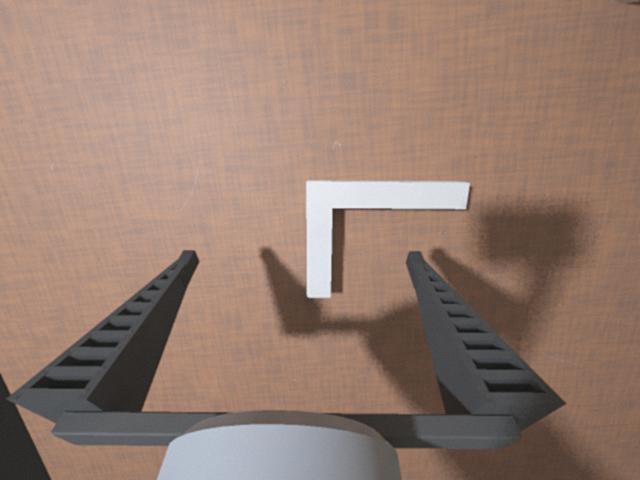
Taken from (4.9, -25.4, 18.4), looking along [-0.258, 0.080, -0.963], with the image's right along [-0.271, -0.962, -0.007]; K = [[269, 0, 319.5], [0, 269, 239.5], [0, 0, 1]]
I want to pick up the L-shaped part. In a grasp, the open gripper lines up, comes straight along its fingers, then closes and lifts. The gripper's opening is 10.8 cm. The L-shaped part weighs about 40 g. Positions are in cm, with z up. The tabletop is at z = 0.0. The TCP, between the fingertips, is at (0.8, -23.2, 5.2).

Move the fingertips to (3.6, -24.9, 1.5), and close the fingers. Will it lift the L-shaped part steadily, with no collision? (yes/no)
no

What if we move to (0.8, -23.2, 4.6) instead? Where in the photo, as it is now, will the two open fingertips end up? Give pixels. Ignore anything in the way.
(204, 251) and (403, 252)

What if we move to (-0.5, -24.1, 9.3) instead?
(187, 314) and (470, 316)

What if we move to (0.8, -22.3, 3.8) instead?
(194, 251) and (383, 252)

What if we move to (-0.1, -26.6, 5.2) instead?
(265, 253) and (475, 254)
